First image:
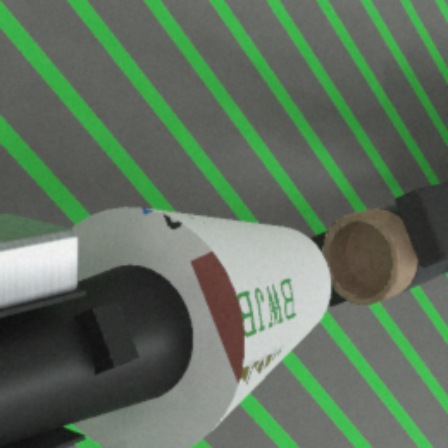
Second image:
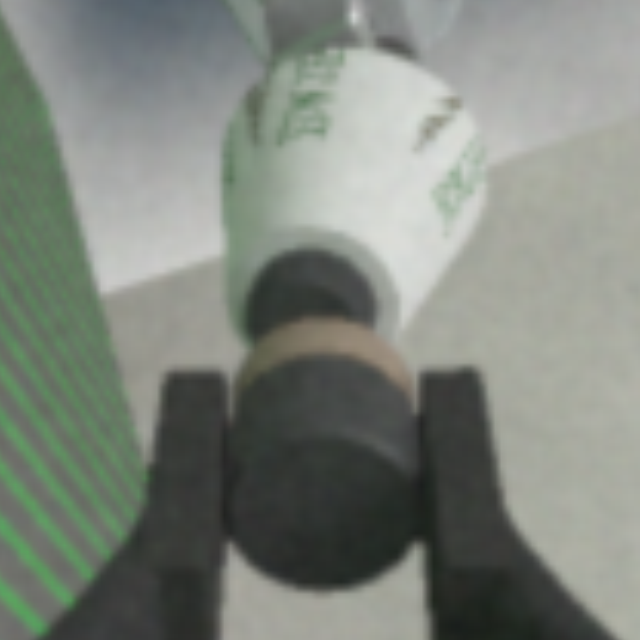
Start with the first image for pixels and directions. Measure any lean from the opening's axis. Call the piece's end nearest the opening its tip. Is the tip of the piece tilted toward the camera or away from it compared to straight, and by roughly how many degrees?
Away from the camera, 8°

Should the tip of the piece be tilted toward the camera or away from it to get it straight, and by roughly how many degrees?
Toward the camera, 8°

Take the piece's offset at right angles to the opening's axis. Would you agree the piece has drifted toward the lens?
No

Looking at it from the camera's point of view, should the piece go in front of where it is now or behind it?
front

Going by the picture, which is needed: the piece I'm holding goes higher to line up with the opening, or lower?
lower

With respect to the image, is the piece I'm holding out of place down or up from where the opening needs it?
up

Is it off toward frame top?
Yes
